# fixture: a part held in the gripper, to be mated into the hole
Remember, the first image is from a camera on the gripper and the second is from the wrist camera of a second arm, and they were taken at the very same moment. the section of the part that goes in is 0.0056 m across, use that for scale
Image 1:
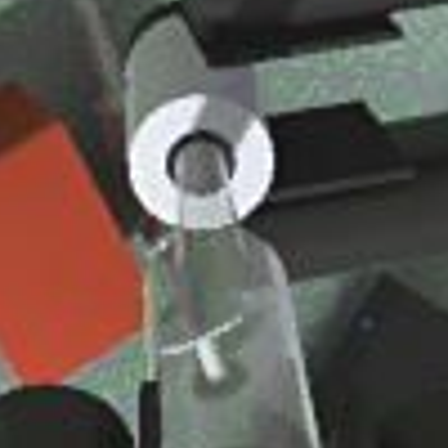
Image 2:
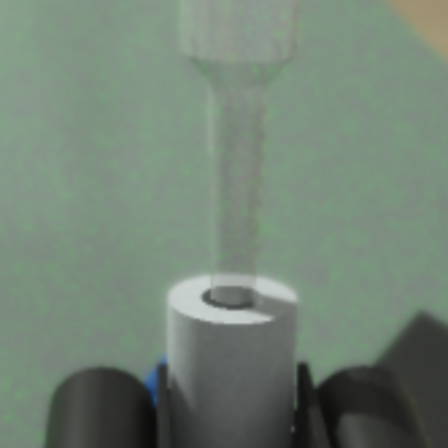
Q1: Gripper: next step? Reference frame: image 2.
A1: It's lined up and straight, so push it straight in.
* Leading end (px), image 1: [200, 164]
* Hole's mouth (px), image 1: [200, 163]
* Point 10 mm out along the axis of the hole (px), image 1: [206, 210]
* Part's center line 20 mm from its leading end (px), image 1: [212, 262]
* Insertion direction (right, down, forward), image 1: [-0.01, -0.27, 0.96]
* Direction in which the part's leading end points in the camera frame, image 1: [-0.01, -0.27, 0.96]
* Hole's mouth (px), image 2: [232, 297]
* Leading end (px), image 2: [232, 295]
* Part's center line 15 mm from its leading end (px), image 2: [236, 151]
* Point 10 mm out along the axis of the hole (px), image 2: [234, 202]
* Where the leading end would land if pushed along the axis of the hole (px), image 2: [232, 297]
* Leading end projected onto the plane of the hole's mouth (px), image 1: [200, 163]
